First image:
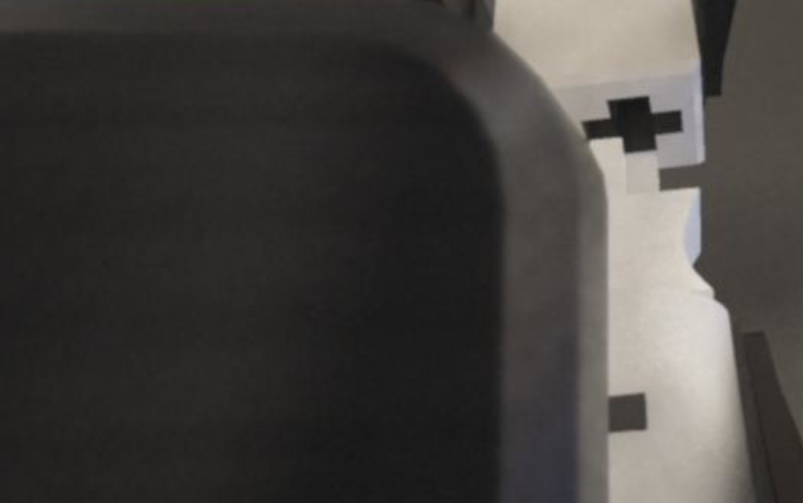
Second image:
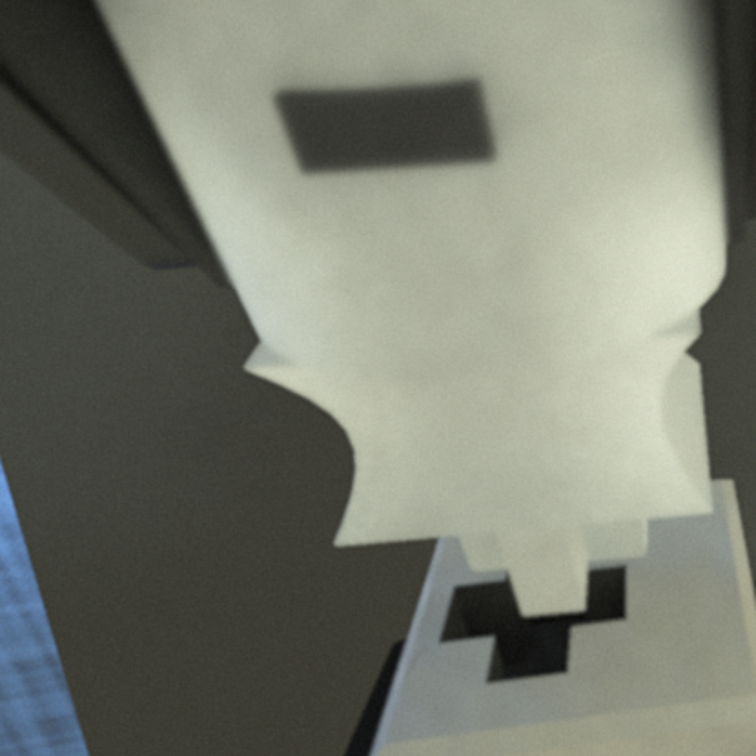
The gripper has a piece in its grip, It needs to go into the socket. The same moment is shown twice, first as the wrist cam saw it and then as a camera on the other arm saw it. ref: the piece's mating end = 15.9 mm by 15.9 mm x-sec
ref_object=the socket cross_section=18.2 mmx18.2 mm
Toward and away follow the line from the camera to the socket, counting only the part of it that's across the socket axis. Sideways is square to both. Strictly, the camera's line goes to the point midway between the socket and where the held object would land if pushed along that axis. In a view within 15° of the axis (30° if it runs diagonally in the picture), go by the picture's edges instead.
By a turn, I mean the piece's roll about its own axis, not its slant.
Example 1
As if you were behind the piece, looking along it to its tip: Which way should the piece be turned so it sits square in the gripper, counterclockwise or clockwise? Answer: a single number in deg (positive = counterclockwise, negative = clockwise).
1.9

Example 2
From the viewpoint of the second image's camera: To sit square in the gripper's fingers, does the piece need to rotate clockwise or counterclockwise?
counterclockwise

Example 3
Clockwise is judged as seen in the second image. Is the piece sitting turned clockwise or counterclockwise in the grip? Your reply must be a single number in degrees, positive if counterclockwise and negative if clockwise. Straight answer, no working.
-1.9
